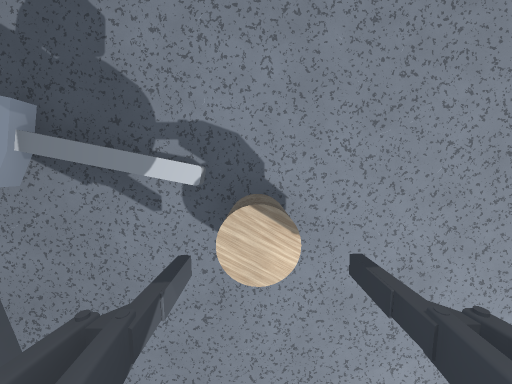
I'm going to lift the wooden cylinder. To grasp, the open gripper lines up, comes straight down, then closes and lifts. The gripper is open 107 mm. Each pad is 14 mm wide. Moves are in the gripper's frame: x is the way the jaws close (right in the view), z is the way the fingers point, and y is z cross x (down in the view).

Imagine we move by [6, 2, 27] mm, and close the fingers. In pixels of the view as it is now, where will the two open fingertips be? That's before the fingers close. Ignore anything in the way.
[209, 251] and [340, 250]

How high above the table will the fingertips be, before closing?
39 mm

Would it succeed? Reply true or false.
true
